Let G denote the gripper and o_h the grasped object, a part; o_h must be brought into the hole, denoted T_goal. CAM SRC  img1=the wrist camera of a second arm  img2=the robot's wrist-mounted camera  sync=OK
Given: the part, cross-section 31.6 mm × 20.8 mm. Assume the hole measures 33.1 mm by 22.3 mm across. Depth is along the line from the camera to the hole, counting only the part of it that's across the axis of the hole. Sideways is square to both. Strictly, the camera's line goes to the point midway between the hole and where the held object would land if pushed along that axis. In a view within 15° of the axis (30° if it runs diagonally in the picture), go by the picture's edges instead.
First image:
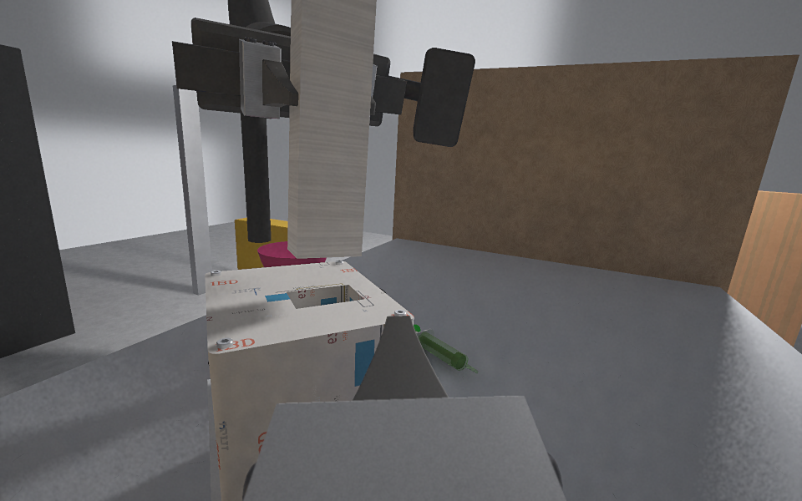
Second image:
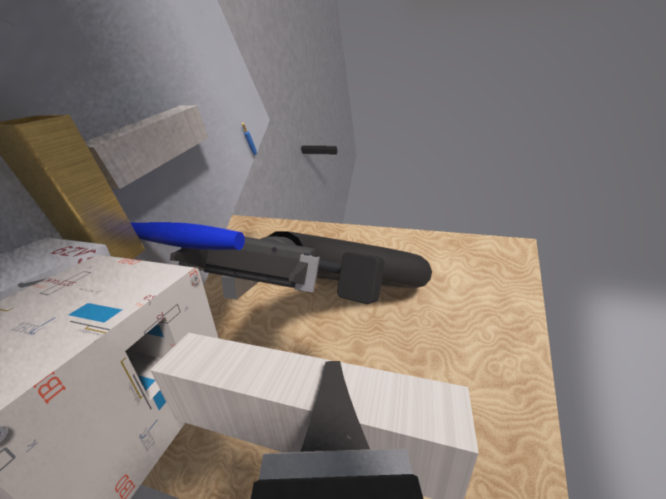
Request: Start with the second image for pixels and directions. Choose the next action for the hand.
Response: Tilt the part's rear end 3.1° away from the camera, pivoting on its tip. Shift the part 4.7 mm up in the image and 4.8 mm away from the camera. Then slide it straight in.
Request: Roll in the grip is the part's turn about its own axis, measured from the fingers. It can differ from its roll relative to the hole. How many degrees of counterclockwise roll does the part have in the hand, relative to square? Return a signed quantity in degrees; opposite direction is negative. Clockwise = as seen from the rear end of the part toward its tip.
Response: 0.0
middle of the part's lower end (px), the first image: (324, 252)
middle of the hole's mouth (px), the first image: (324, 295)
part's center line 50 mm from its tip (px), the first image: (328, 148)
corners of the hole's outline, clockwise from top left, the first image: (286, 292), (348, 284), (364, 299), (295, 308)
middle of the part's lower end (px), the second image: (182, 375)
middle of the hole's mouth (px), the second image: (157, 358)
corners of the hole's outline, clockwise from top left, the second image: (124, 351), (165, 316), (183, 363), (150, 400)
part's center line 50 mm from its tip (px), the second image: (283, 400)
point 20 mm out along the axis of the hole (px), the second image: (192, 366)
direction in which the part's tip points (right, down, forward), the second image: [-0.96, -0.07, 0.28]
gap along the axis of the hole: 20.3 mm
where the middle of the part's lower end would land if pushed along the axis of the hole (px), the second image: (145, 366)
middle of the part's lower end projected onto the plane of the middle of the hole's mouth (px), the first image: (324, 290)
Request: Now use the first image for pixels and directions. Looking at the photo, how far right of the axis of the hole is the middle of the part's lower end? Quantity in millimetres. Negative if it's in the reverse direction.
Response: -0.3
